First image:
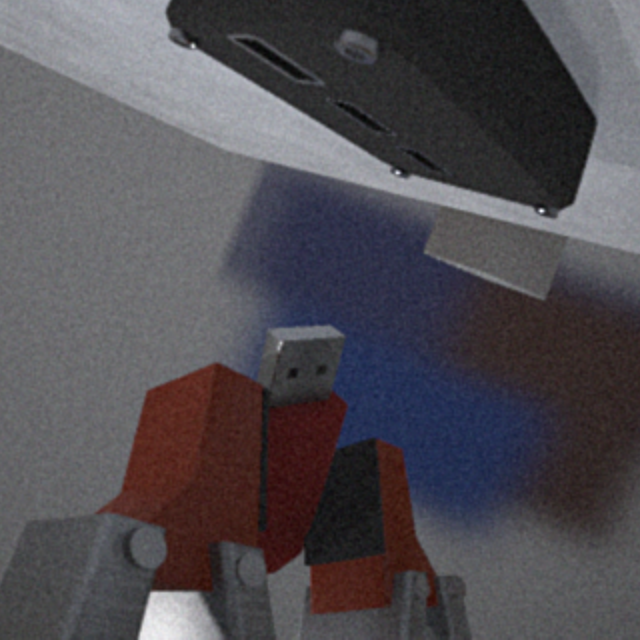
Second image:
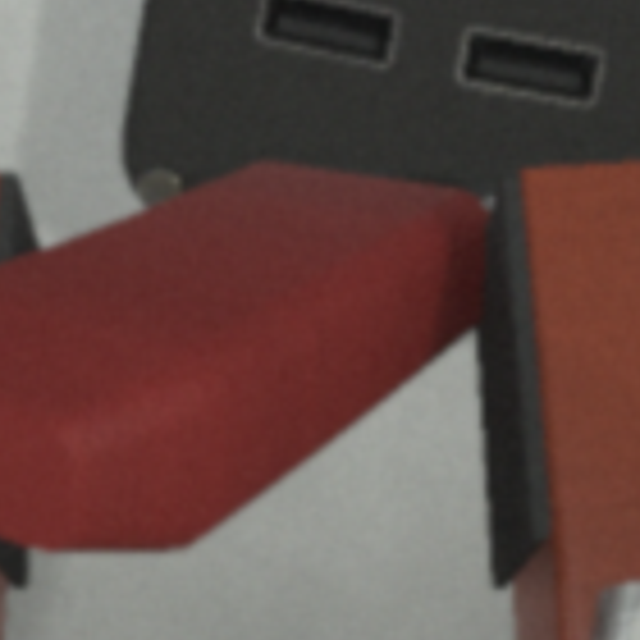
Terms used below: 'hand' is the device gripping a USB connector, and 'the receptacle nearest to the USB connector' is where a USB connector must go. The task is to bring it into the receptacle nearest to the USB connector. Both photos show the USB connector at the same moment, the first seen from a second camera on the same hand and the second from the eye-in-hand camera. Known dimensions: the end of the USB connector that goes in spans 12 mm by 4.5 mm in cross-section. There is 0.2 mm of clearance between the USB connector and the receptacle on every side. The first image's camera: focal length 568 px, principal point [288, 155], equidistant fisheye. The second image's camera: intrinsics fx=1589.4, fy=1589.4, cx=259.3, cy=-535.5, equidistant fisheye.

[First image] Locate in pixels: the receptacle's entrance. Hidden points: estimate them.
[362, 118]
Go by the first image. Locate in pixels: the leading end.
[307, 332]
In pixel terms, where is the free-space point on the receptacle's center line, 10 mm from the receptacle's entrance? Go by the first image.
[338, 178]
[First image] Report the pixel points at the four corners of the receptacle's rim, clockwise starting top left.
[326, 99], [350, 103], [396, 135], [373, 130]
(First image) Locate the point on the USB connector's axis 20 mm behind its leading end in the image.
[282, 437]
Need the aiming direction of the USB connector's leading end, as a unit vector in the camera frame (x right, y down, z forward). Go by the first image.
[0.20, -0.97, -0.10]
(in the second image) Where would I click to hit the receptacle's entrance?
[530, 67]
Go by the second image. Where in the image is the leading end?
[433, 203]
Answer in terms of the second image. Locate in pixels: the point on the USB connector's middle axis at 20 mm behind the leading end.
[307, 278]
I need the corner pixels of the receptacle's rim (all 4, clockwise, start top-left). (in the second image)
[469, 29], [602, 53], [591, 104], [459, 79]
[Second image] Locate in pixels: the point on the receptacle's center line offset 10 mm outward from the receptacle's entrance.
[522, 96]
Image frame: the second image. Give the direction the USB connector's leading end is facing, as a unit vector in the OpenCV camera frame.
[0.48, 0.17, 0.86]
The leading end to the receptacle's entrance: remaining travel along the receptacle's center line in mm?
33.7 mm
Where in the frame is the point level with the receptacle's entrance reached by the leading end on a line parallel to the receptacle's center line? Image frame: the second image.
[481, 83]
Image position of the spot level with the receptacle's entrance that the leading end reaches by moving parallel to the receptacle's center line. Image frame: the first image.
[389, 130]
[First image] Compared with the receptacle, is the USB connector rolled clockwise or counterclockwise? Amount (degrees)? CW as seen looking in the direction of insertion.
9.4 degrees counterclockwise
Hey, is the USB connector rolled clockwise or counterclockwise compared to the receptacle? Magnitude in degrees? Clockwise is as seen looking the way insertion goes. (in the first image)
9.4 degrees counterclockwise
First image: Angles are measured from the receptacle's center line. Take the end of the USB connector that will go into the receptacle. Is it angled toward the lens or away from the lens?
Toward the lens
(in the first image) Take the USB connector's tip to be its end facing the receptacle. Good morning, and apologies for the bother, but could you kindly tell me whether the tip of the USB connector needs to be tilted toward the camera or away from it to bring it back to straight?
Away
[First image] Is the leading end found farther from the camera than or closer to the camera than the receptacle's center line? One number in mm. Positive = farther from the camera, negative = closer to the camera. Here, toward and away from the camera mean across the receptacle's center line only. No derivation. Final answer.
+1.5
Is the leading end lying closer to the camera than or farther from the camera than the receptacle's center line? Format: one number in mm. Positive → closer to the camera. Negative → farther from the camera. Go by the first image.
-1.5
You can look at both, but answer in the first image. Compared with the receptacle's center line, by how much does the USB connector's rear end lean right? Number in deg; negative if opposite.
+9.2
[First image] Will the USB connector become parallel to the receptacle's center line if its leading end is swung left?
no
